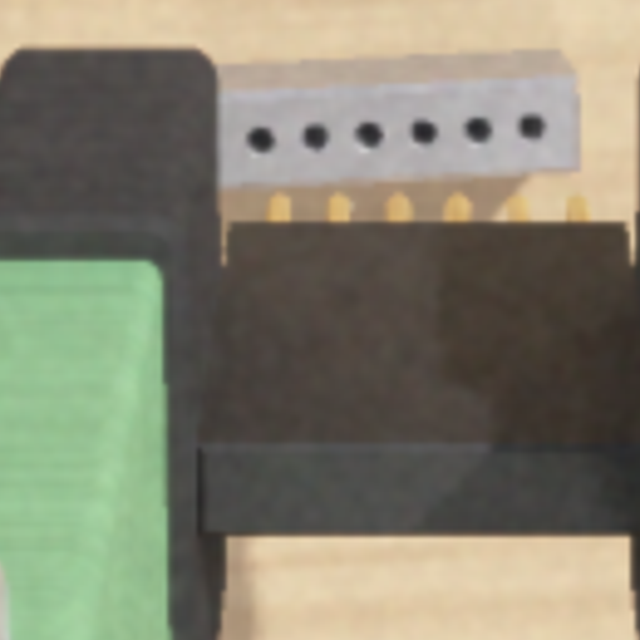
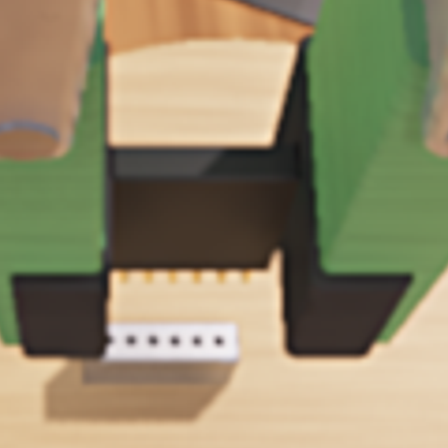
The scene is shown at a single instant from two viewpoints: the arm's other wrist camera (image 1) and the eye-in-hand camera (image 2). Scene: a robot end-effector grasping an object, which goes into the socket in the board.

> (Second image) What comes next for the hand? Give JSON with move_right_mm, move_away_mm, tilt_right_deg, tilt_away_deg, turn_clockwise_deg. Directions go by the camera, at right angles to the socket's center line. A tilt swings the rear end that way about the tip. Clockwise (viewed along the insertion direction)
{"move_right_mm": 0.0, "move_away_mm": -0.1, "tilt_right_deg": 3, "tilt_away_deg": 8, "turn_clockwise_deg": -1}
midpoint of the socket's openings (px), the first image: x=397, y=134
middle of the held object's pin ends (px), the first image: x=428, y=205
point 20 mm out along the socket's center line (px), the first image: x=438, y=230
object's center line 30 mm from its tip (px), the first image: x=428, y=487
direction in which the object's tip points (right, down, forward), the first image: [0.00, -0.27, 0.96]
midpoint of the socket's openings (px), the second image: x=164, y=340
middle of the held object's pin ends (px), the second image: x=184, y=279
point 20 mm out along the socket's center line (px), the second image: x=190, y=261
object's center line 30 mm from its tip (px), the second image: x=204, y=162
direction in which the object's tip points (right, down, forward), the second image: [0.01, 0.37, 0.93]
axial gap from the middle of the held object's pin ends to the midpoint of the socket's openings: 15.7 mm
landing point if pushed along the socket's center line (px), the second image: x=164, y=339
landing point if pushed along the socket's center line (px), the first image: x=396, y=133
